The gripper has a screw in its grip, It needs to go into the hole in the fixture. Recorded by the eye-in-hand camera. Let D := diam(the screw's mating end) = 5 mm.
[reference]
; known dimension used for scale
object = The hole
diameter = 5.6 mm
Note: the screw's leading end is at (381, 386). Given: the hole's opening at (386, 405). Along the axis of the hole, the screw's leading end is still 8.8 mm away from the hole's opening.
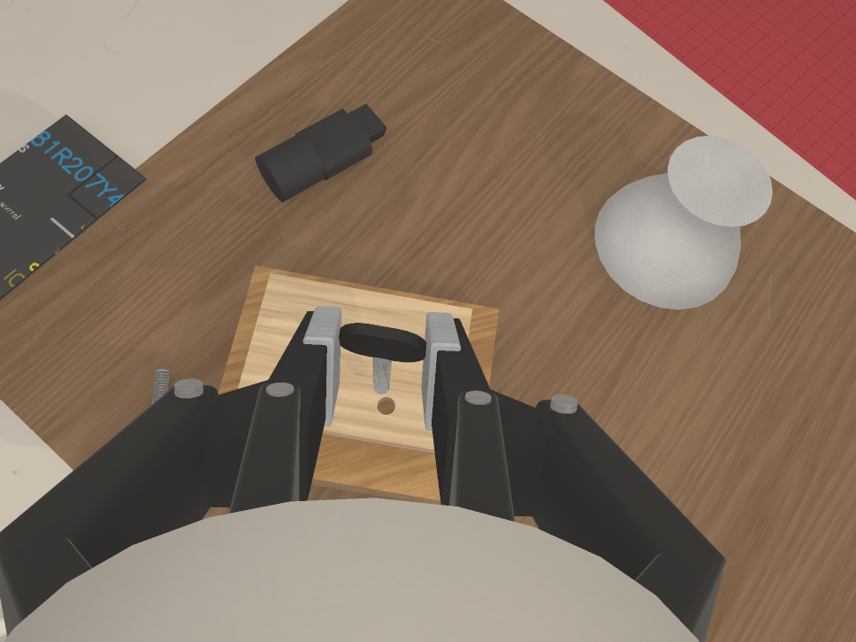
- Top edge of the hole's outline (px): (386, 396)
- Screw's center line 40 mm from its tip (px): (382, 339)
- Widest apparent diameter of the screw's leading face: 16 px
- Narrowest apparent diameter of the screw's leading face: 16 px
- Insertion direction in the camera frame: [-0.08, 0.37, 0.92]
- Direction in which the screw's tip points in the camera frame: [-0.07, 0.37, 0.93]
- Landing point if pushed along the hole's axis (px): (381, 394)
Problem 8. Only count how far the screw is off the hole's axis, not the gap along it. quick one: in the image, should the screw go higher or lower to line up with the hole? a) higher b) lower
b
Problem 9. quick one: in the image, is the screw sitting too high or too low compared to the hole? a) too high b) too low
a
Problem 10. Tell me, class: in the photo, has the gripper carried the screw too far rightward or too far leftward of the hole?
It has carried it too far leftward.
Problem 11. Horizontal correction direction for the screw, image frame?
right
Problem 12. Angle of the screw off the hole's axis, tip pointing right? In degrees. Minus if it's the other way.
0
